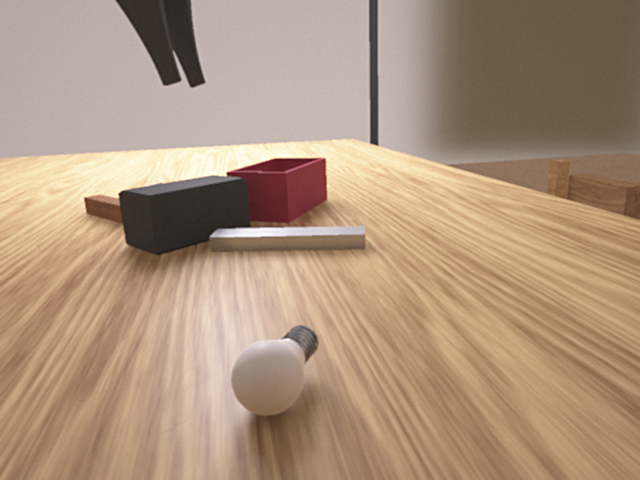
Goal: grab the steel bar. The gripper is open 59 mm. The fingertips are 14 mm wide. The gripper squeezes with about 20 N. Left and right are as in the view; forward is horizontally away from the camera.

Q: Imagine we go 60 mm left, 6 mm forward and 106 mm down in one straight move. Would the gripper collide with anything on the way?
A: Yes.
